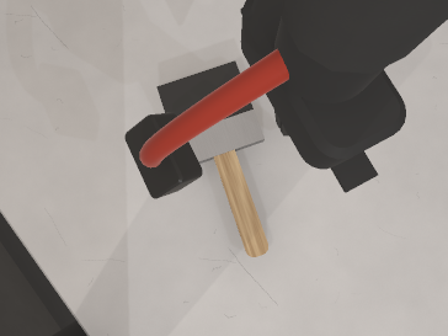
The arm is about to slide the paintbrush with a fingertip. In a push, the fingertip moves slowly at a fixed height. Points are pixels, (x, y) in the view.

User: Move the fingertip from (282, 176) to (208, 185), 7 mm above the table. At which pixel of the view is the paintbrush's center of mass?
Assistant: (219, 140)

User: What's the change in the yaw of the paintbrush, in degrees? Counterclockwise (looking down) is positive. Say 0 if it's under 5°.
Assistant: -26
